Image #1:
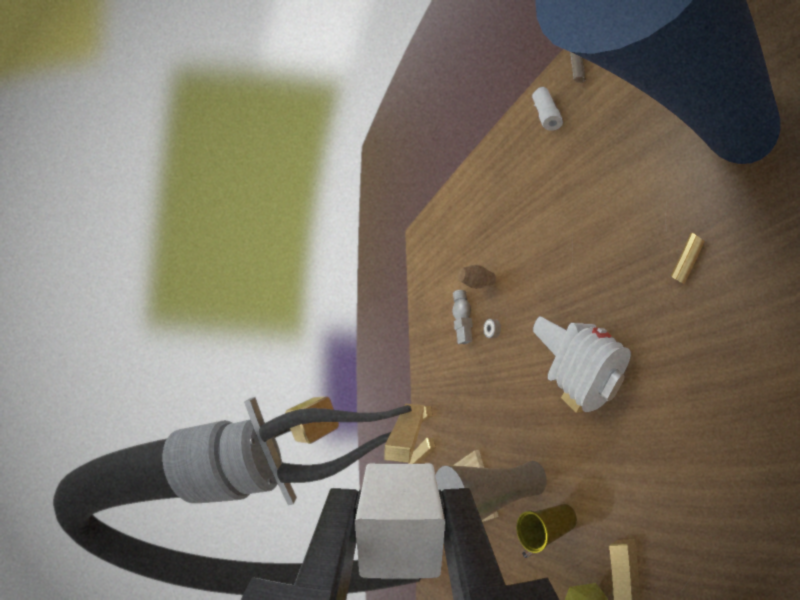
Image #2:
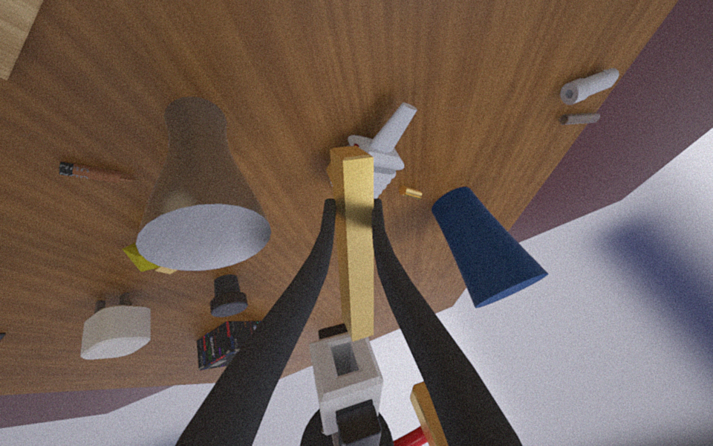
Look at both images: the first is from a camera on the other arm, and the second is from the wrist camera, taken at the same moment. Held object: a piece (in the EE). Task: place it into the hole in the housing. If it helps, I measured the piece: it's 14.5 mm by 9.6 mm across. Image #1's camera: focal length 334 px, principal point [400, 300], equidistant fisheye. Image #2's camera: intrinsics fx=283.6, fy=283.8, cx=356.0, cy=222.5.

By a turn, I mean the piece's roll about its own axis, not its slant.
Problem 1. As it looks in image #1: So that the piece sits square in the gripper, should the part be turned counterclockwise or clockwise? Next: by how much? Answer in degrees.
20° counterclockwise
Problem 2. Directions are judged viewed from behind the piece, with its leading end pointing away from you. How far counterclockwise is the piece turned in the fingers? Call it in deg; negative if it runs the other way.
20
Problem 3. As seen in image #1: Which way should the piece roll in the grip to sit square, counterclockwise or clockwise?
Counterclockwise
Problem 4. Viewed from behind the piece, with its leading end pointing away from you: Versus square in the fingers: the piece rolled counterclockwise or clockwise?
Counterclockwise
